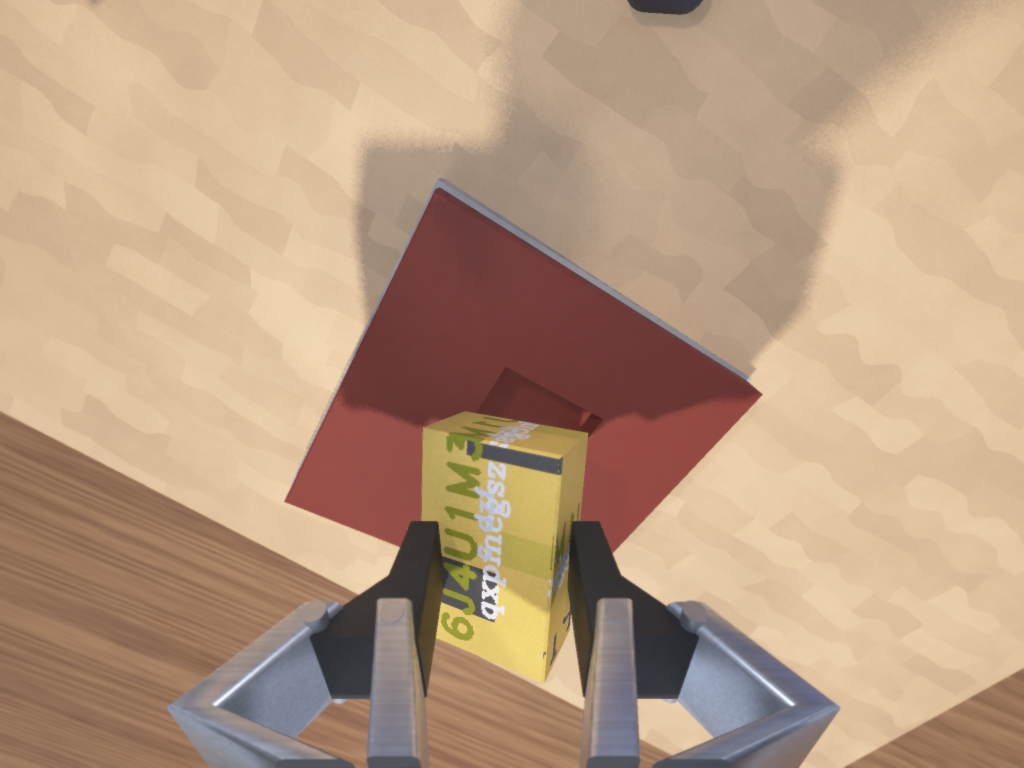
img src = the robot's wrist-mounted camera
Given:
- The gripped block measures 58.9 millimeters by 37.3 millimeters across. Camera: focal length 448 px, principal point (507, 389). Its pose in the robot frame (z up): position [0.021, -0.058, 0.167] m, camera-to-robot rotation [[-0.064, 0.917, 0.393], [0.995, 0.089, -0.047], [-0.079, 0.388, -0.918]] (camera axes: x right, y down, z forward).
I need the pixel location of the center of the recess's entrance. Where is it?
(508, 459)
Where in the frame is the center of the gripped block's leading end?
(517, 518)
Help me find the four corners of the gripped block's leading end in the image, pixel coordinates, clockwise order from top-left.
(467, 413), (586, 434), (568, 625), (461, 586)
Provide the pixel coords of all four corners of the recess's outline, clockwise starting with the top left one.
(505, 366), (603, 419), (511, 534), (421, 496)
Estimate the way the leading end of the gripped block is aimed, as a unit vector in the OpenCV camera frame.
[0.42, -0.15, 0.89]
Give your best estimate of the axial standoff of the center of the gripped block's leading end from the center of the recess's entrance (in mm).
30.7 mm
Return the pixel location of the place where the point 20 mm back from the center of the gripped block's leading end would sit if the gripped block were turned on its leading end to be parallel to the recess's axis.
(521, 573)
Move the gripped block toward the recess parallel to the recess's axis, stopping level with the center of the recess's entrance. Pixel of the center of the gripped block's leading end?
(513, 457)
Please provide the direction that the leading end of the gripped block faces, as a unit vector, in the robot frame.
[0.18, 0.37, -0.91]
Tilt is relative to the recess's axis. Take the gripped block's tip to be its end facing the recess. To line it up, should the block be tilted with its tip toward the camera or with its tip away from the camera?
Tilt it 19° with its tip toward the camera.
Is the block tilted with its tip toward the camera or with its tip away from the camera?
It's tilted 19° with its tip away from the camera.
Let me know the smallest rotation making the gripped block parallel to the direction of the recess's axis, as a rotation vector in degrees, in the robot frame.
[-28, 14, 0]
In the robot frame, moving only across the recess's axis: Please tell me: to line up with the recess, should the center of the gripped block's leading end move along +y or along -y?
-y
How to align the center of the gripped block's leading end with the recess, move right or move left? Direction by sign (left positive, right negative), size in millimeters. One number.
1.6
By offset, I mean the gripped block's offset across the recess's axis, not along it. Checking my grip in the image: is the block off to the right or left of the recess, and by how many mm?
Right, 1.6 mm
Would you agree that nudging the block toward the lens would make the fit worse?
Yes
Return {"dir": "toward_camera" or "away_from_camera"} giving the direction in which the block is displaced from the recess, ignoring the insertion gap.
{"dir": "toward_camera"}
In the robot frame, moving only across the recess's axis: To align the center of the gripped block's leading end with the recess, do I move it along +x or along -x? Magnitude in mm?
+x, 1.1 mm
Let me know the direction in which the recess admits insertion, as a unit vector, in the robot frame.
[-0.06, -0.11, -0.99]
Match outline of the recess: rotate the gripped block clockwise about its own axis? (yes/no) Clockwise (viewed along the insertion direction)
yes
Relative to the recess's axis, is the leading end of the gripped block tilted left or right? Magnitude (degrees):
right, 26 deg
